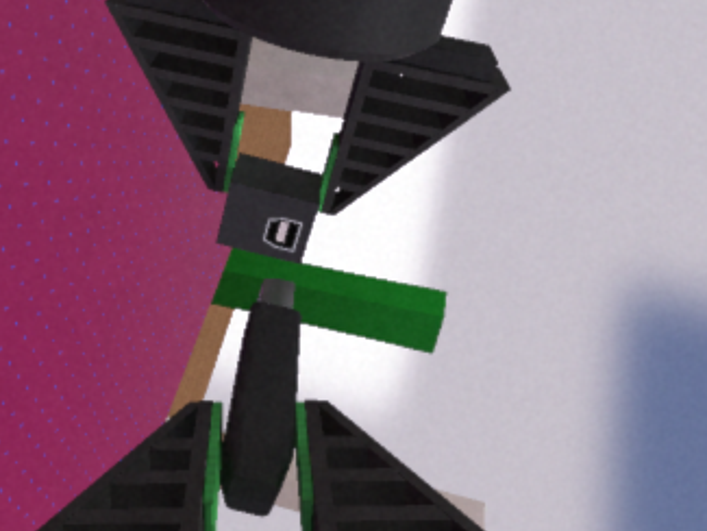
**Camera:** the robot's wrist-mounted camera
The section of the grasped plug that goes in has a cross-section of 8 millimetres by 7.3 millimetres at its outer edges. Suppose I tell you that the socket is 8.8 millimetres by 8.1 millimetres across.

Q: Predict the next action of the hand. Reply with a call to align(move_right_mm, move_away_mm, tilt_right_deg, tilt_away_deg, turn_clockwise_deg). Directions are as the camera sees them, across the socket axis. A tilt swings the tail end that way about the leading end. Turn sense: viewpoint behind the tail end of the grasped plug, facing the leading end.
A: align(-0.3, 0.1, 0, 0, 0)

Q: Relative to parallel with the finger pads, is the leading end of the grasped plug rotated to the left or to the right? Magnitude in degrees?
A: 6° right

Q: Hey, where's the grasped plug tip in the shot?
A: (276, 291)

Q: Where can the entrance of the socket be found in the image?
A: (282, 233)

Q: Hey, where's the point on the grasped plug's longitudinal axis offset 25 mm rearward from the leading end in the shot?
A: (266, 369)

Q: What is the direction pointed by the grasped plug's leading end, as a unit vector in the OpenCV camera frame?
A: [0.09, -0.44, 0.90]

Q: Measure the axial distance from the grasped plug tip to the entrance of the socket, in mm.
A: 25.2

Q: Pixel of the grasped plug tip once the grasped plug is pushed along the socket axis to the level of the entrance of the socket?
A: (283, 233)

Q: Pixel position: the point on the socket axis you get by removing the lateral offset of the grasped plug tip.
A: (274, 291)

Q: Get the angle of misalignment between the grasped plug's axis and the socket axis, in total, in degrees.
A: 0
